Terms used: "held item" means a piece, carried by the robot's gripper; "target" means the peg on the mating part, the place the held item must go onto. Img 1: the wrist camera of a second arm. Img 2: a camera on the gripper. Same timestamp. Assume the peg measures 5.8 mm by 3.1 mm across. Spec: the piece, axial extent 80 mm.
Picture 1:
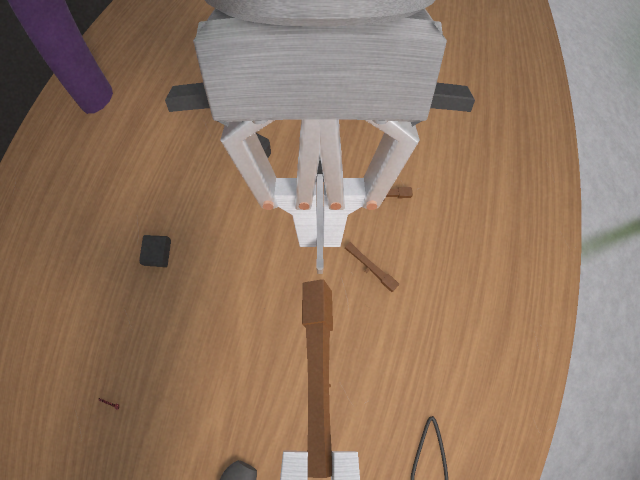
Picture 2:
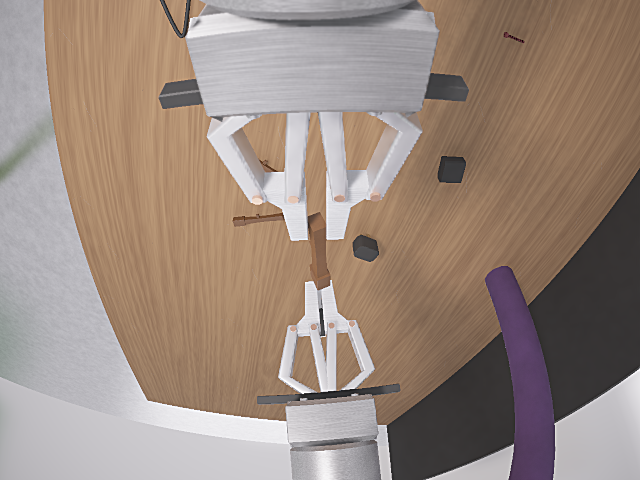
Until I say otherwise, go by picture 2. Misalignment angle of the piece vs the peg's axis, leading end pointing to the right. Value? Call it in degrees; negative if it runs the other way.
0.7

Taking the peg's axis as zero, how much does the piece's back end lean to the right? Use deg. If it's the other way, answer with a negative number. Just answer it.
-0.7

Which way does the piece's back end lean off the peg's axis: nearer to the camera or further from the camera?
Nearer

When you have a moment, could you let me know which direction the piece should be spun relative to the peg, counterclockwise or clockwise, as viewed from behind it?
Clockwise

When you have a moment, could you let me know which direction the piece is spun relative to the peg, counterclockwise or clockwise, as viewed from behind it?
Counterclockwise

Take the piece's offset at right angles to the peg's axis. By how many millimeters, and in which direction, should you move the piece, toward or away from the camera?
6 mm away from the camera

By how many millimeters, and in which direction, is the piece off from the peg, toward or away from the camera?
6 mm toward the camera

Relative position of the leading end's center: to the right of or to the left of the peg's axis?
Right

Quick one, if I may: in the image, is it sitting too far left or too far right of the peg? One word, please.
right

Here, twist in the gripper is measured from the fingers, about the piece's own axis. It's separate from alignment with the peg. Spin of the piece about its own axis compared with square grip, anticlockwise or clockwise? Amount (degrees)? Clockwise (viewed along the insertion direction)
21.7° anticlockwise
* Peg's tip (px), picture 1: (320, 272)
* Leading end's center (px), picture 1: (317, 286)
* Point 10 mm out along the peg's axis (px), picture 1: (320, 291)
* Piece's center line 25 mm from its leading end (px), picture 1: (318, 341)
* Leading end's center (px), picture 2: (320, 280)
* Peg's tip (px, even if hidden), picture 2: (318, 278)
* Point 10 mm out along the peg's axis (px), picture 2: (318, 272)
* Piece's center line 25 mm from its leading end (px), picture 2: (319, 266)
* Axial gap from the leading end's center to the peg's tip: 11 mm
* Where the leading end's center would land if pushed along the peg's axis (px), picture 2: (320, 286)
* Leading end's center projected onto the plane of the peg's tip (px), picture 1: (317, 265)
